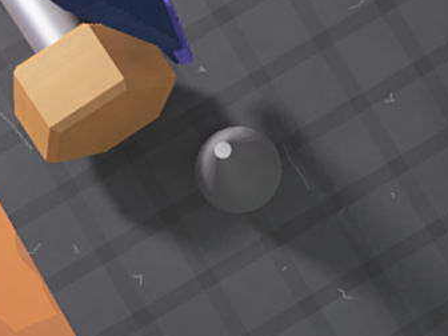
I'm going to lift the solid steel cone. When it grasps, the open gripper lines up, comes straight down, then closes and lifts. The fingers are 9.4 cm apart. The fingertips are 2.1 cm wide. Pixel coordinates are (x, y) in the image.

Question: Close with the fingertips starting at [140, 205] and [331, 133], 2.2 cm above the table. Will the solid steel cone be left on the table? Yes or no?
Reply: No
